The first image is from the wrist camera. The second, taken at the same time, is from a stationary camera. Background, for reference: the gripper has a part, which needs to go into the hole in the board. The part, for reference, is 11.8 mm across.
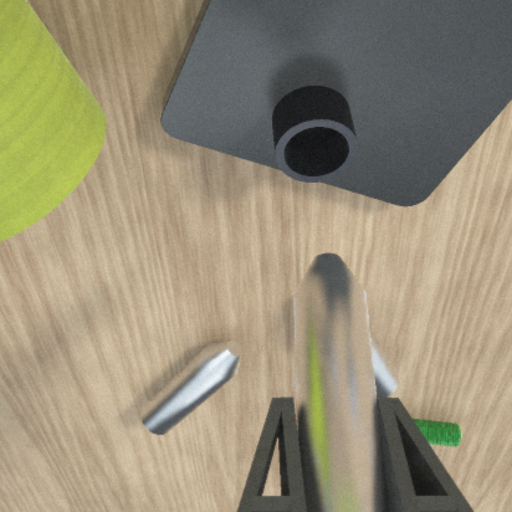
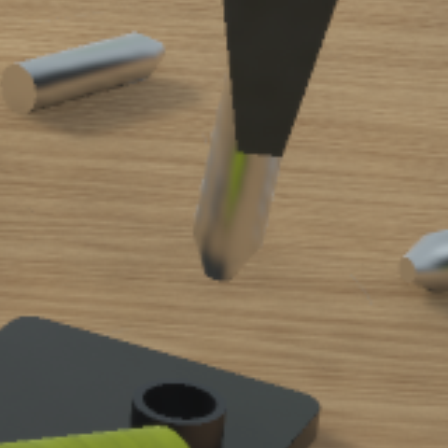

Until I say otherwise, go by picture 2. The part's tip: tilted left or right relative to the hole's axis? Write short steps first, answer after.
Tip at (219, 273)
20 mm back along its center line: (243, 163)
If it were straight, that would be at (231, 159)
The difference has a component of 12.3 px right
At about 6.23 px/mm, that's 12.3 / 6.23 = 2.0 mm
Its rear end leans asin(2.0 / 20) = 6° that way, so its tip points left
Final answer: Left
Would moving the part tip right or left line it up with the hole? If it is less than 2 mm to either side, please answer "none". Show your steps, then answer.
Tip at (219, 273), hole at (179, 401)
Gap along the axis ≈ 23.5 mm
Pushed straight in, it lands at (205, 404)
Its miss has a component of 26.0 px right
Scale that way ≈ 6.05 px/mm
Offset = 26.0 / 6.05 = 4.3 mm
Final answer: Left
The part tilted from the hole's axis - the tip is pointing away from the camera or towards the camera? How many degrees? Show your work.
If it were straight, the part would be seen about 65° from end-on
It's seen about 63° from end-on
Its rear end leans 65 - 63 = 2° towards the camera, so its tip points away from the camera
Final answer: Away, 2°
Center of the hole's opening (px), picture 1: (316, 152)
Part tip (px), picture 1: (327, 261)
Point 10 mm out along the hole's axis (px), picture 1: (321, 188)
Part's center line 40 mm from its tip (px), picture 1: (343, 503)
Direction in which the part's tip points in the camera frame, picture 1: [0.05, -0.79, 0.62]
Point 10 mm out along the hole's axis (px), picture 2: (185, 346)
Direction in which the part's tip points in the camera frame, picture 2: [-0.18, 0.94, 0.30]
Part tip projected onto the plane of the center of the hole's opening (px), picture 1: (313, 169)
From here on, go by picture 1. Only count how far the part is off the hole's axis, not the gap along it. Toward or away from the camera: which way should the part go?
Toward the camera
